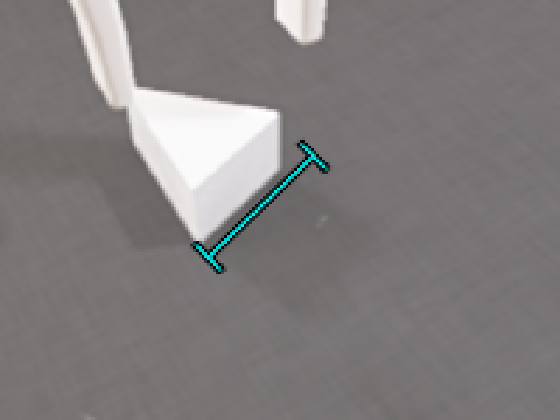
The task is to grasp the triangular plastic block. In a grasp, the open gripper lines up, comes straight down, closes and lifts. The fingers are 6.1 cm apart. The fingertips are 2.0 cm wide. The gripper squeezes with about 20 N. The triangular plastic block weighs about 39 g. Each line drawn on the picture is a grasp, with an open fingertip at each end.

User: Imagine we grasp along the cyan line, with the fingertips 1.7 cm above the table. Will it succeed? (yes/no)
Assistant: no
